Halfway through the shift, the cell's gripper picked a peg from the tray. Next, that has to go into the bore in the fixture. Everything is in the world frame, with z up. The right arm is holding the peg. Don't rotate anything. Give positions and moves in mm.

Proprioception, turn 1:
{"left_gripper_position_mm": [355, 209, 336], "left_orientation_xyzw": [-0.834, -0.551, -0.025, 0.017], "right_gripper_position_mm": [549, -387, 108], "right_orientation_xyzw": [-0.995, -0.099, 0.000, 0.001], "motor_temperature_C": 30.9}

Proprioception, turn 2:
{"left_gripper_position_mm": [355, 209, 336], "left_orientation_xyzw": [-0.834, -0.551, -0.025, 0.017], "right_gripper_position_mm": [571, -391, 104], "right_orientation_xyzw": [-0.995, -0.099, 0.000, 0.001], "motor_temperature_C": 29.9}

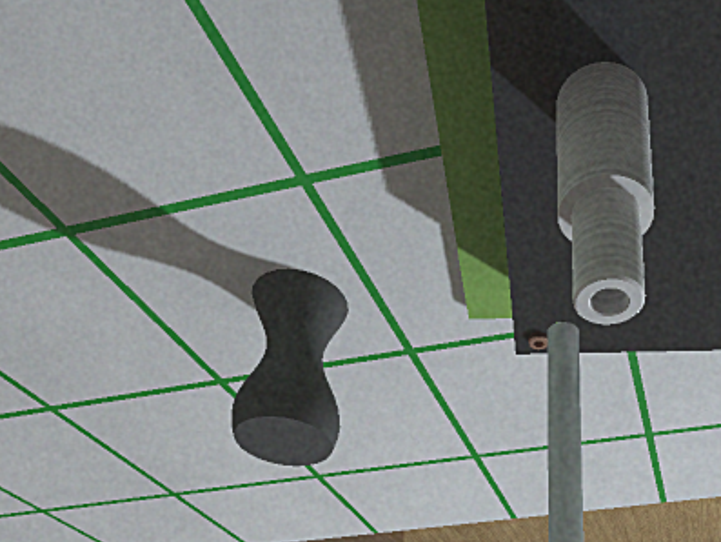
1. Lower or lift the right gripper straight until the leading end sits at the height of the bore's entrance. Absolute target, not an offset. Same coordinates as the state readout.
[571, -391, 104]
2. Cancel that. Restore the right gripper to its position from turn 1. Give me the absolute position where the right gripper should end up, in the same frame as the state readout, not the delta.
[549, -387, 108]
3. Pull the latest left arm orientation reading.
[-0.834, -0.551, -0.025, 0.017]
